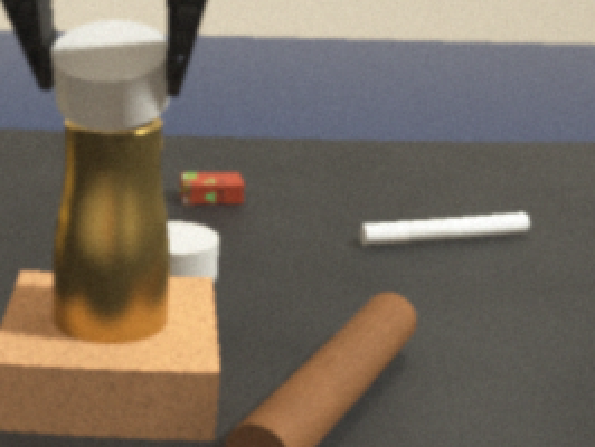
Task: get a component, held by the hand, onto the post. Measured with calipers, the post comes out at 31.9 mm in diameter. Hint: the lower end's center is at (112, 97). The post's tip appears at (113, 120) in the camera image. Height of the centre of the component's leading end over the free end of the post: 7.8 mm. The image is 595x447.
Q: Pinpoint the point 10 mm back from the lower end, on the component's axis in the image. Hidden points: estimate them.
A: (111, 71)

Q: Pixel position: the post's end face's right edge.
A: (160, 120)

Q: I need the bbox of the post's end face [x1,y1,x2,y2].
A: [66, 108, 159, 132]

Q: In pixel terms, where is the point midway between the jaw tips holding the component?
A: (112, 82)

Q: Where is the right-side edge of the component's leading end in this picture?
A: (169, 95)

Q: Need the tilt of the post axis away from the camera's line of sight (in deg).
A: 75

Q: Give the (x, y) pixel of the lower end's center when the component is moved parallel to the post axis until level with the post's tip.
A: (112, 121)

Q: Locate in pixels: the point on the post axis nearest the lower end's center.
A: (113, 96)

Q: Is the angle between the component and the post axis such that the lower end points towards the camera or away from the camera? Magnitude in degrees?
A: 20° away

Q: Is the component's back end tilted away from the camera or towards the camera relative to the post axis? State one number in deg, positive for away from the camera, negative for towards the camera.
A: -20

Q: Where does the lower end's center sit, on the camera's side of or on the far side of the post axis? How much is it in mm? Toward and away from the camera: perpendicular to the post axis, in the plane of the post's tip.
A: Can't tell exactly from this view: somewhere between 11.0 mm to the camera's side and 1.0 mm to the far side. A closer look or another angle would help.
